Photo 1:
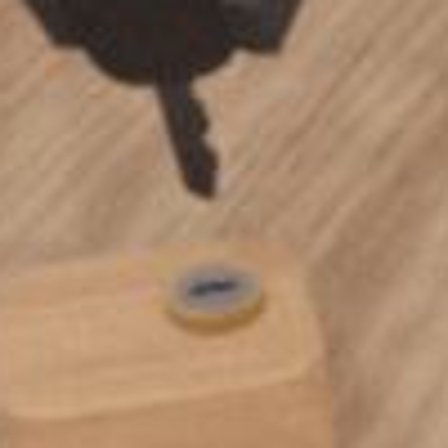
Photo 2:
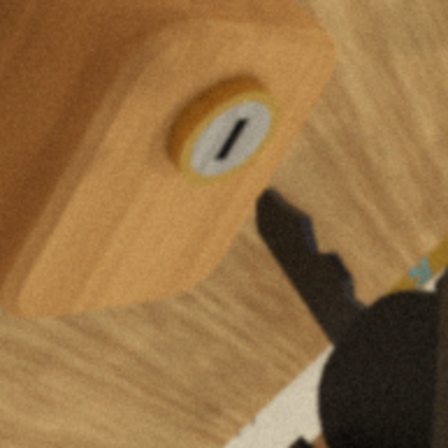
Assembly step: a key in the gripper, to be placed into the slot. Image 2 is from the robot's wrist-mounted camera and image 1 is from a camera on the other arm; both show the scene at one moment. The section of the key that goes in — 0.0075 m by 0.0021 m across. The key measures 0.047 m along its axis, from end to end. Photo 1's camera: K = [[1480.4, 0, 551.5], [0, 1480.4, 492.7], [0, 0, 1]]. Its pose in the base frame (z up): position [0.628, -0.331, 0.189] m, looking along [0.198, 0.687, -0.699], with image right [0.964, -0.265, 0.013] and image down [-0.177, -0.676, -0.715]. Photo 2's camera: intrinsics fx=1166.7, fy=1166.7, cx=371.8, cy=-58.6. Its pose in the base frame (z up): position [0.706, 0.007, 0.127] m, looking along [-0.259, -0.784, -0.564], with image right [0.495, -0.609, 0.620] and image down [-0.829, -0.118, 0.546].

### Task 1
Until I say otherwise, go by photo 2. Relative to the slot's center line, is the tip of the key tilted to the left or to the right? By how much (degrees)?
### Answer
right, 5 deg
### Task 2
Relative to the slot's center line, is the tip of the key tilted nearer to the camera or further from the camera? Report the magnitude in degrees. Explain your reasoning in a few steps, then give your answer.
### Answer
Tip at [265, 194]
30 mm back along its center line: [393, 380]
If it were straight, that would be at [409, 363]
The difference has a component of 2.8 px further from the camera
At about 2.85 px/mm, that's 2.8 / 2.85 = 1.0 mm
Its rear end leans asin(1.0 / 30) = 2° that way, so its tip points nearer to the camera
So: nearer, 2 deg
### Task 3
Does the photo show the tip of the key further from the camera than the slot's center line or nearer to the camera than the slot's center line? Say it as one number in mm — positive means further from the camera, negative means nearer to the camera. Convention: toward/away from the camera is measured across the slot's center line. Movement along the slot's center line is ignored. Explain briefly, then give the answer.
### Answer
Photo 2: tip at [265, 194], slot at [231, 139]
Photo 1: tip at [210, 196], slot at [213, 287]
Let g be the gap along the axis, d the offset away from photo 2's camera, and s the offset to the right in photo 2
s ≈ -1.4 mm
In photo 2 it looks 8.5 mm out along the axis: 0.85 g + 0.53 d = 8.5
In photo 1 it looks 15.0 mm out along the axis: 0.81 g - 0.49 d - 0.31 s = 15.0
Solving: g = 14.1 mm, d = -6.5 mm
So: -6.5
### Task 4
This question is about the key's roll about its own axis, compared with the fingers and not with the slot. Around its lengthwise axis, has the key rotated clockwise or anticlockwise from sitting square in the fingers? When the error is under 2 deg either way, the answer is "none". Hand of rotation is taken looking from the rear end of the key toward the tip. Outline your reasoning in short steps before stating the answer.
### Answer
Across its tip, its midline runs from [260, 200] to [269, 188]
Square in the fingers, that would run from [259, 200] to [271, 188]
So it's rolled about 17° anticlockwise
So: anticlockwise
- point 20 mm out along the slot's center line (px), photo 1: [195, 188]
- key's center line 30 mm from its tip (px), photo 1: [163, 32]
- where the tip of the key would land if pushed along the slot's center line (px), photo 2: [207, 127]
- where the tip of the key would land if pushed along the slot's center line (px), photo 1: [222, 265]
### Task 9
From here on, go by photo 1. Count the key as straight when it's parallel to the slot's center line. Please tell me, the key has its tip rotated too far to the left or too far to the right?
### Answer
Too far to the right.
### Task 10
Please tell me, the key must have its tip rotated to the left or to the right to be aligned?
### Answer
To the left.
